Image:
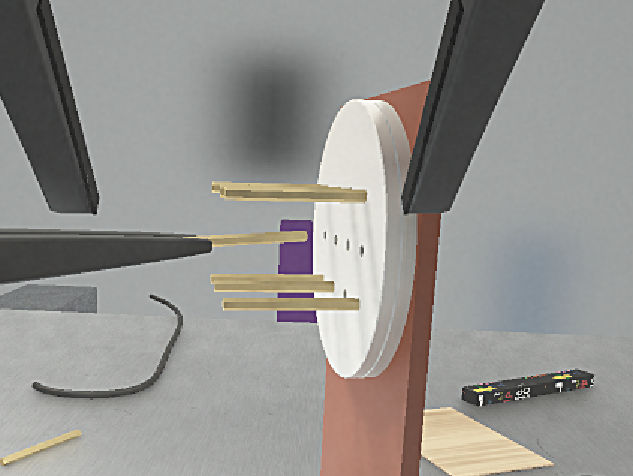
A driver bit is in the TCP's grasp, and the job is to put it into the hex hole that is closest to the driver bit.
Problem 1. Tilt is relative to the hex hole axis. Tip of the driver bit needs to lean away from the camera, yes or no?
No

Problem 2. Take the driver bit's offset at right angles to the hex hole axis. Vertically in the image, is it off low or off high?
High

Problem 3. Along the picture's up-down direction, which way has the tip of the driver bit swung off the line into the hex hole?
Upward

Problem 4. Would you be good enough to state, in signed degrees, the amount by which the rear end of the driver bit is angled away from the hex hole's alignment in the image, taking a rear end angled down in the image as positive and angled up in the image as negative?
+4°
